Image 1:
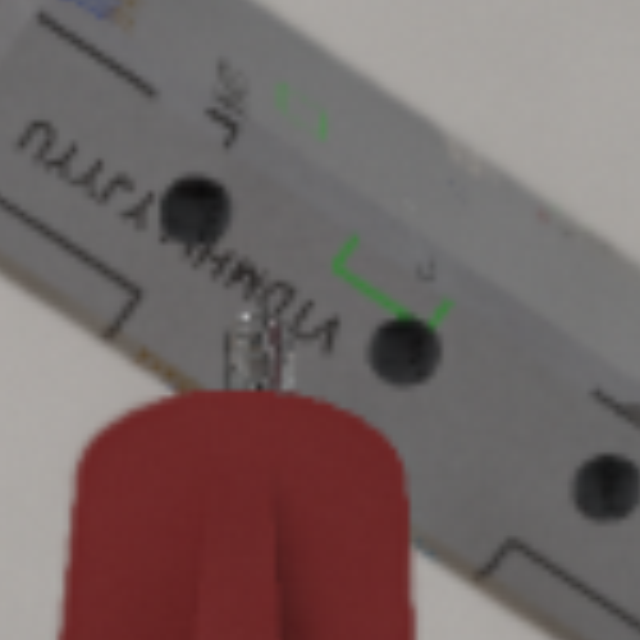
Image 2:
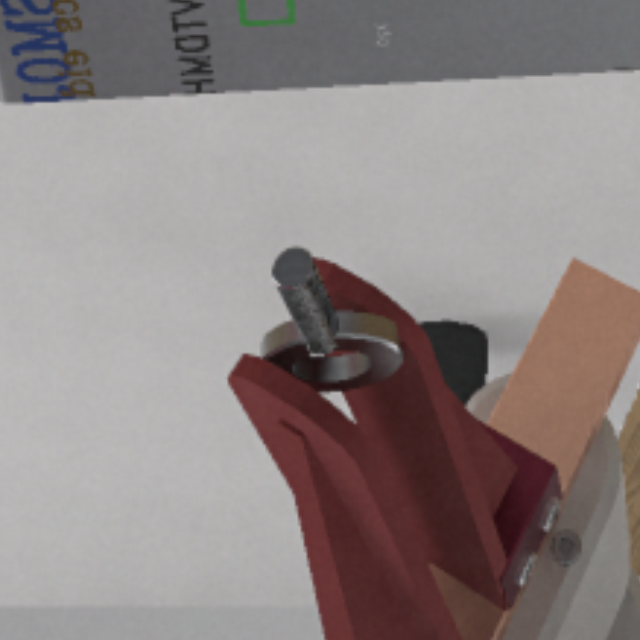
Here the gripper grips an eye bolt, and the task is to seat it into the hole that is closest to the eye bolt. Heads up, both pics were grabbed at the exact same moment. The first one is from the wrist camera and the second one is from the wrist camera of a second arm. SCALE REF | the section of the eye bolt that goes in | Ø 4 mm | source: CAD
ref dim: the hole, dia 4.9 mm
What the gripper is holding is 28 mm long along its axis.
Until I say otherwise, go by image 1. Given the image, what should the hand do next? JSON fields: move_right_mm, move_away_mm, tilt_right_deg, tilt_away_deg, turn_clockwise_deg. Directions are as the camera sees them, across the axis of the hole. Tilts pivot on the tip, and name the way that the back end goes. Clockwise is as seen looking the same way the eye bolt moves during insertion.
{"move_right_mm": -4.1, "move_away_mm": 0.3, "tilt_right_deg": 0, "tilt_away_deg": -13, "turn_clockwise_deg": 0}

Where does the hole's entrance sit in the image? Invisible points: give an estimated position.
[195, 211]

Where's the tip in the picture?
[258, 339]

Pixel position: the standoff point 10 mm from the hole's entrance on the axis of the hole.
[192, 256]

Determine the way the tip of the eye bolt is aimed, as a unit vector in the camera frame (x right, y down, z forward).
[0.05, -0.56, 0.83]

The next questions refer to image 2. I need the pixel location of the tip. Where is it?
[292, 267]

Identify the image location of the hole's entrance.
[236, 45]

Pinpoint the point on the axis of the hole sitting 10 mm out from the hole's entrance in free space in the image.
[246, 124]

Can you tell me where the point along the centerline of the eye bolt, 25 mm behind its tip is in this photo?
[338, 367]

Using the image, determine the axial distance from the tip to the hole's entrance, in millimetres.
27.0 mm

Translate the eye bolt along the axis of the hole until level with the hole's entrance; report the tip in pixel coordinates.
[272, 66]

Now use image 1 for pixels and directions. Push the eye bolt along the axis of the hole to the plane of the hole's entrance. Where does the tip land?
[258, 208]
